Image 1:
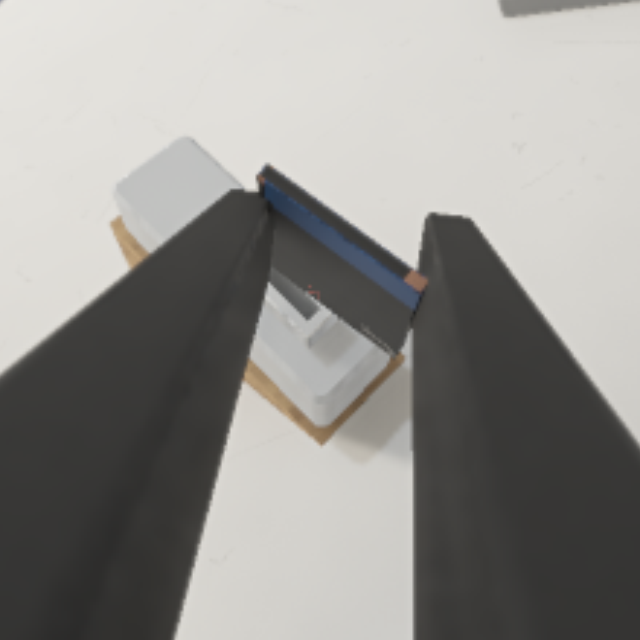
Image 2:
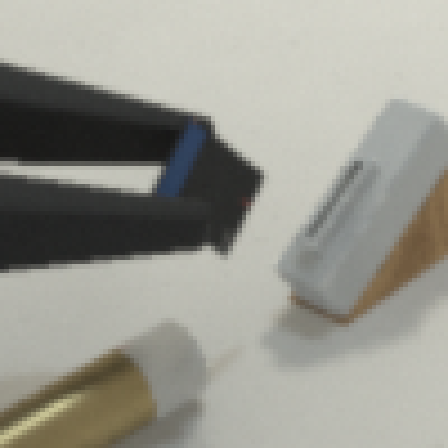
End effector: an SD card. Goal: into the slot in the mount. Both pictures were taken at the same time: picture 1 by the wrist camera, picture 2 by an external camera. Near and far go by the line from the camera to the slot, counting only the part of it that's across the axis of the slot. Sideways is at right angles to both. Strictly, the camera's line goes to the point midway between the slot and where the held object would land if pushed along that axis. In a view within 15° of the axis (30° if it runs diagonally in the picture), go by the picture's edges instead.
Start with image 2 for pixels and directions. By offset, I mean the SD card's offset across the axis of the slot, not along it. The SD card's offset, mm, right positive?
-20 mm

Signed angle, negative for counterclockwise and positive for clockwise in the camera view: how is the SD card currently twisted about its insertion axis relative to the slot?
-8°

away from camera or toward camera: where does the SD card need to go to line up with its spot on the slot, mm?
away from camera, 3 mm

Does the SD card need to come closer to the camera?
No.

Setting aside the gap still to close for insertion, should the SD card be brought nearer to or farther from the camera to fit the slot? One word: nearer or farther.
farther

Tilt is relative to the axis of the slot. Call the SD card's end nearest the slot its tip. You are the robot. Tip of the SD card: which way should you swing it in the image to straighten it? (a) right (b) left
b

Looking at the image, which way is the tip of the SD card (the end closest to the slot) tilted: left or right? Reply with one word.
right

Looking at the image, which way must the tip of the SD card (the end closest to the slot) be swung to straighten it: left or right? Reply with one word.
left

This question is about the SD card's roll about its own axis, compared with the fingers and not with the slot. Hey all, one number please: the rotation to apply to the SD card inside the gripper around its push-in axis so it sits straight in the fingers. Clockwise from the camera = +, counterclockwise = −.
-31°
